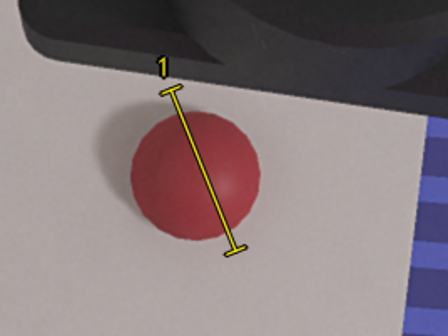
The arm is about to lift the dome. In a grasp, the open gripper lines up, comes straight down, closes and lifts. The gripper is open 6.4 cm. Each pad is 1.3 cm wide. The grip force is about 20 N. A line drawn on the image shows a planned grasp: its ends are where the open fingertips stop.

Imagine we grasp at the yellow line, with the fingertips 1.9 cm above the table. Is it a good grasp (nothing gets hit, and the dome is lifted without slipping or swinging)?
No
